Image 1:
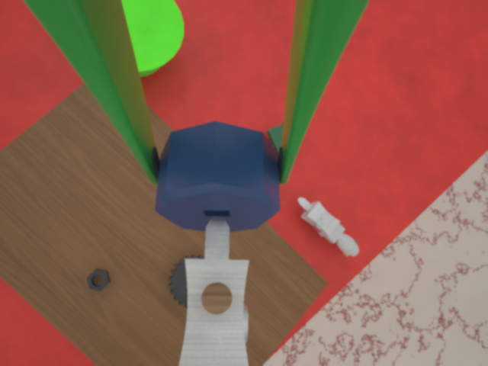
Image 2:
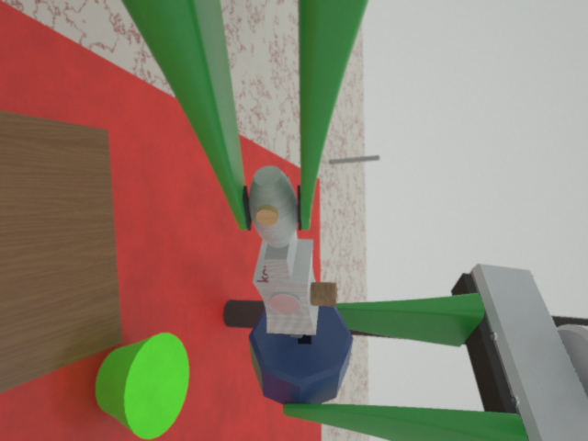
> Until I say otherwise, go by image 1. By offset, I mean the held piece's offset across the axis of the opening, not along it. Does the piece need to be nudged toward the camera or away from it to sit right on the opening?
Toward it
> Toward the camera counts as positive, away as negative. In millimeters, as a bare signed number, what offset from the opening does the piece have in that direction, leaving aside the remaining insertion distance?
-2.6
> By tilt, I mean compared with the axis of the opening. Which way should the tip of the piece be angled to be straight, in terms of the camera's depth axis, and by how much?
Away from the camera, 6.9°
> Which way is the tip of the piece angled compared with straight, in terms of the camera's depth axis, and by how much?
Toward the camera, 6.9°
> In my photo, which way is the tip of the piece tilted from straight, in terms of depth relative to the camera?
Toward the camera
